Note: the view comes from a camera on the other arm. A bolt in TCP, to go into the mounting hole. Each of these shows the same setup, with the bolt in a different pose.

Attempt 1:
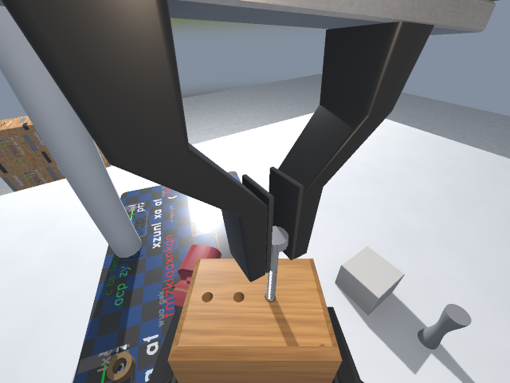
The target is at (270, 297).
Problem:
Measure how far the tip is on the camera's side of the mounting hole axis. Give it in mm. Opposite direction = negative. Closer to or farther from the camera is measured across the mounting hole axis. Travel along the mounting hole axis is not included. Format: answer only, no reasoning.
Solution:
-0.1

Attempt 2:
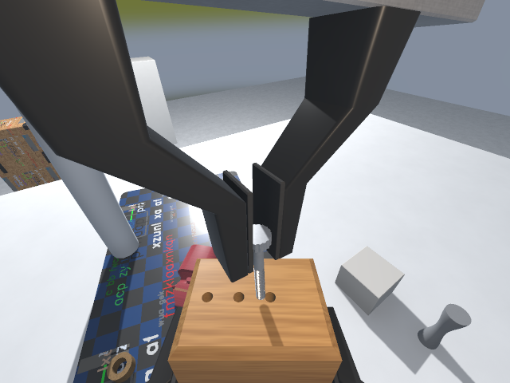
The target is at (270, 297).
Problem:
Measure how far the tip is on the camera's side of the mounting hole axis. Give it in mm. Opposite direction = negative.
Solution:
1.1

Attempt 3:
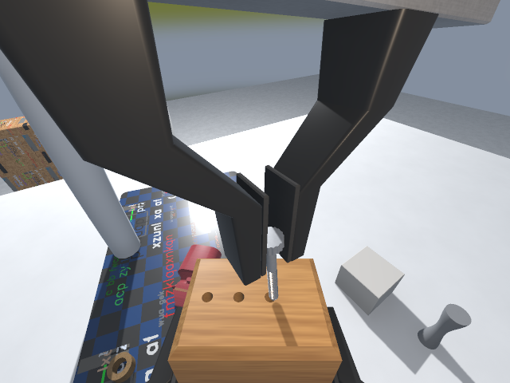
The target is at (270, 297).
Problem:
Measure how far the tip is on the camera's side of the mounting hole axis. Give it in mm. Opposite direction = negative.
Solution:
0.7

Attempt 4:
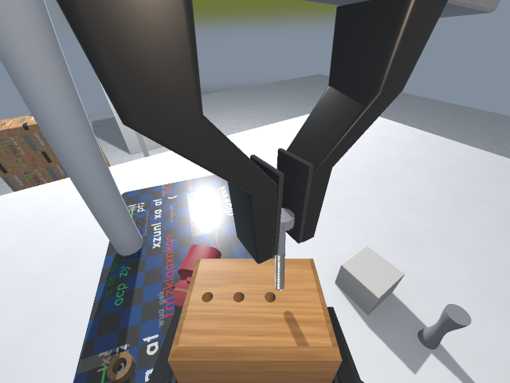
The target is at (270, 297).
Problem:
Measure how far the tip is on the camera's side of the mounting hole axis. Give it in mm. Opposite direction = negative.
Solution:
-0.8

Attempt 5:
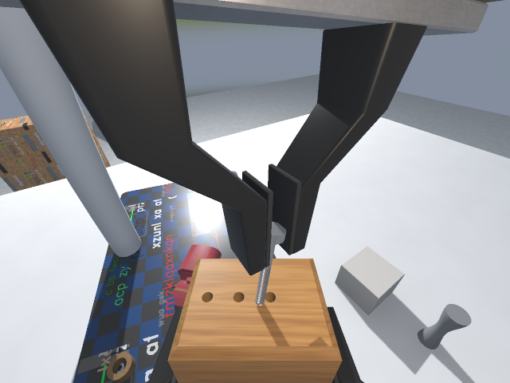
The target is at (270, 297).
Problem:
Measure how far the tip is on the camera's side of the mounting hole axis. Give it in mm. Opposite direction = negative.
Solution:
2.3

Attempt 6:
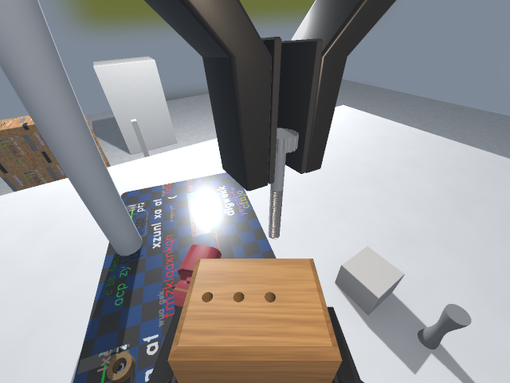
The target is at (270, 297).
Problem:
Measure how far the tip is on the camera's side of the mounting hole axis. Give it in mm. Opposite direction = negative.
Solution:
0.0

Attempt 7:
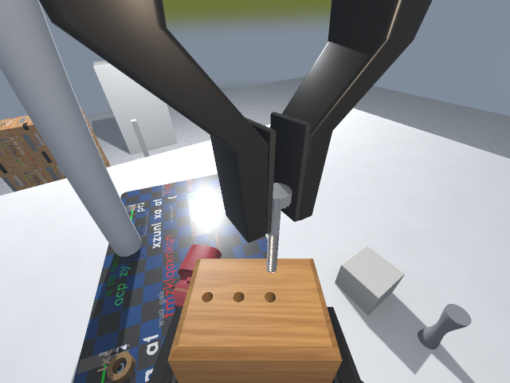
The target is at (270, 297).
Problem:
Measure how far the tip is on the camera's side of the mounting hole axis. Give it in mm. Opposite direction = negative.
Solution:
0.0

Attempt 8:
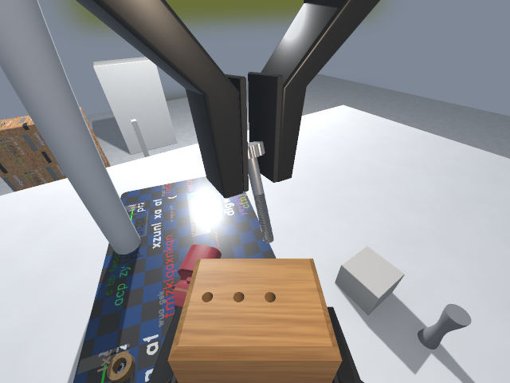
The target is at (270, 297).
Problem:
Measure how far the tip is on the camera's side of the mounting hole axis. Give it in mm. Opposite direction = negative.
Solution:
-2.0
